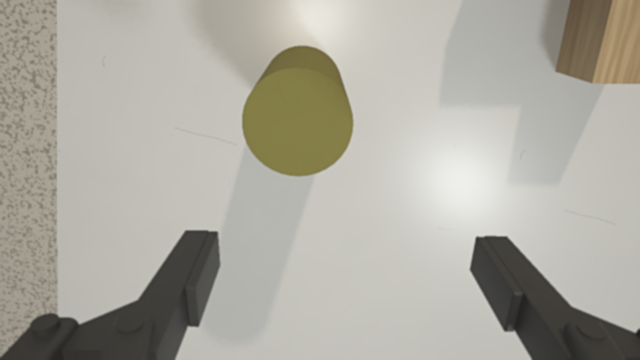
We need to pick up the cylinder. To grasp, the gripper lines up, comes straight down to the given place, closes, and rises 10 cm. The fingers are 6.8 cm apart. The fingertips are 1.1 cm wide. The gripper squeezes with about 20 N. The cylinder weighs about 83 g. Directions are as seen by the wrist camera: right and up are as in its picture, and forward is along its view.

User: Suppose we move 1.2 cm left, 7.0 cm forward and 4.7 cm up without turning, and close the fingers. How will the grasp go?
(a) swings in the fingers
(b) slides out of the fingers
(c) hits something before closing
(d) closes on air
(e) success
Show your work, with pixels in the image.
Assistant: Open fingertips: (228, 113) and (387, 116)
Their height above the table: 4.2 cm
Way in: clear.
The fingers overlap it by 3.1 cm from their tips.
Width at the pads: 4.0 cm
Once gripped, the pads press on it head-on.
Weight: about 83 g
Center of mass: (300, 102), 0.4 cm horizontally from the middle of where it's gripped
The pads can hold that.
Answer: e

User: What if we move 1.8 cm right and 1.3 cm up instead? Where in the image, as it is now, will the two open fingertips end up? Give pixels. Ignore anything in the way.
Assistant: (286, 197) and (537, 203)

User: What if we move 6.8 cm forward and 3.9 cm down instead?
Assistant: (256, 314) and (416, 317)

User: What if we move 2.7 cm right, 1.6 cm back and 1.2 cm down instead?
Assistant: (321, 312) and (611, 317)
